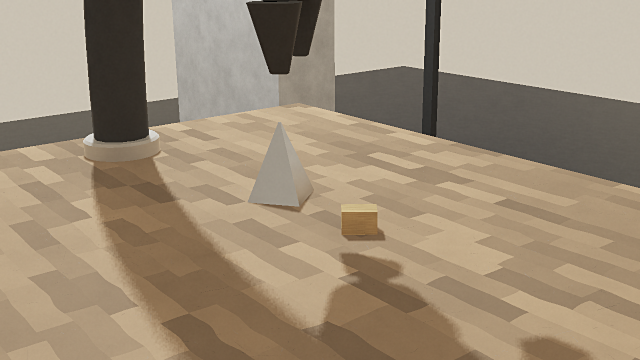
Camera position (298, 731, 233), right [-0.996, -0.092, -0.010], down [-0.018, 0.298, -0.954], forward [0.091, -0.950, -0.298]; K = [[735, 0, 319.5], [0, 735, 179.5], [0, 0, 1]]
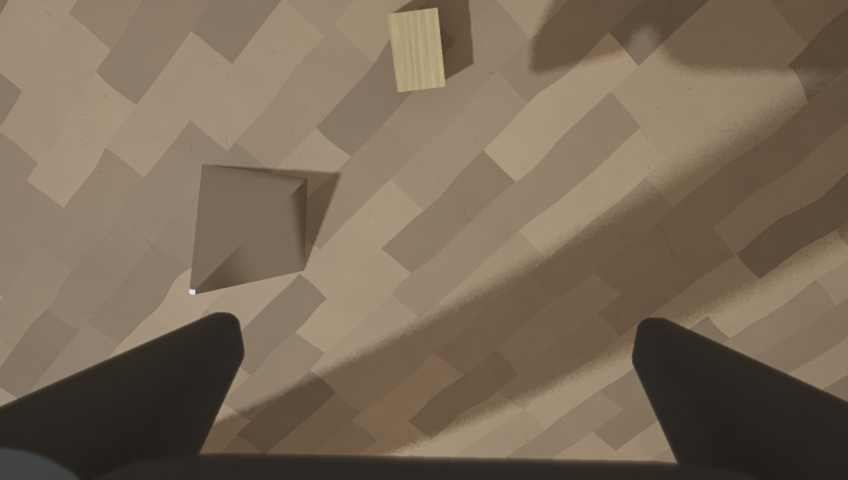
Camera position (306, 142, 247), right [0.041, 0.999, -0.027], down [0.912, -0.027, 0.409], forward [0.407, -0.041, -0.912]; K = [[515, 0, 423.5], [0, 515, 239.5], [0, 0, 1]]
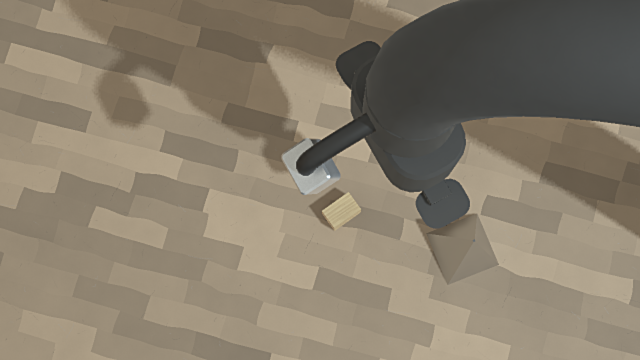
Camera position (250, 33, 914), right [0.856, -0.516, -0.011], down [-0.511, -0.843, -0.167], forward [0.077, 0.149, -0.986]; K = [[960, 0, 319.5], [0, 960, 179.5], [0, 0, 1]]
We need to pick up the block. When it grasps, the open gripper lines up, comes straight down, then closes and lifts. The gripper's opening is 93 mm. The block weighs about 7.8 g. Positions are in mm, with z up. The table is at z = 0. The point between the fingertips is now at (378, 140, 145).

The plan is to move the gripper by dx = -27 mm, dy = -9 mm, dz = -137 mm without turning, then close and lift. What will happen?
The fingers miss it, and close on air.

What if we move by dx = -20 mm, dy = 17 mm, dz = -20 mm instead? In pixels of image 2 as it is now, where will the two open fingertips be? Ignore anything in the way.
(319, 226) and (684, 229)

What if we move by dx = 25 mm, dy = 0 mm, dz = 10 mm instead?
(246, 445) and (636, 452)

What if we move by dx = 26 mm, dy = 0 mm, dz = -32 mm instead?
(291, 347) and (587, 351)
